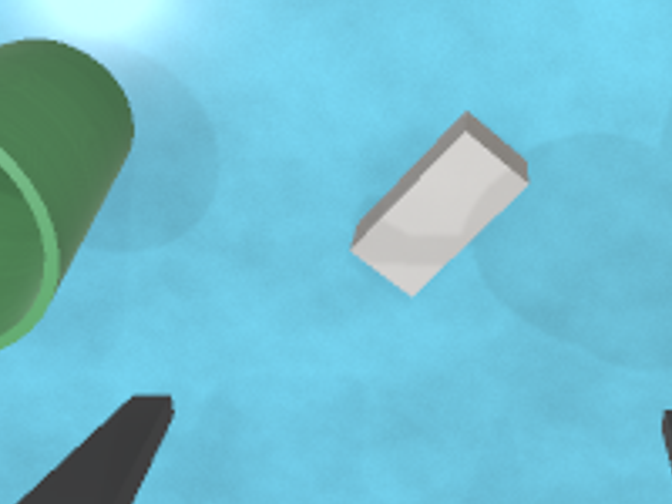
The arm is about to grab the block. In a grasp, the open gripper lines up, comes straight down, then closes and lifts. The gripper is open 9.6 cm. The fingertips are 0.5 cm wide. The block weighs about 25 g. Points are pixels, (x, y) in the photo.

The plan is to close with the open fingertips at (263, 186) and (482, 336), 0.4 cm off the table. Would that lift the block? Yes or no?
No
